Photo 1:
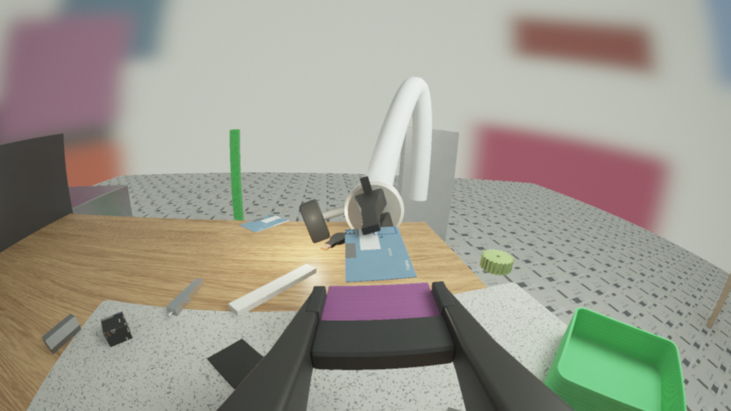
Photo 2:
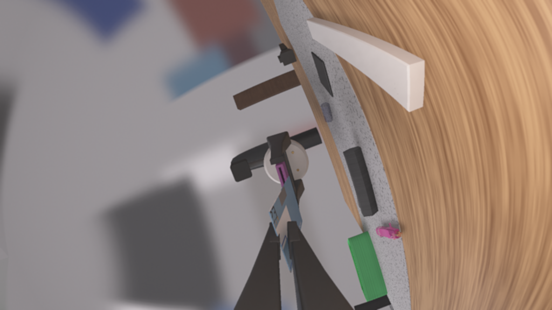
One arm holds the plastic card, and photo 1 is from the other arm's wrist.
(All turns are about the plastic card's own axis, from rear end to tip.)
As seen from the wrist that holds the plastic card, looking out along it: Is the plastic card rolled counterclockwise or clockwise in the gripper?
Counterclockwise
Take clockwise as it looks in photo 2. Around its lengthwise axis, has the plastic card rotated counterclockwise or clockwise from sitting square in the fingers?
Counterclockwise
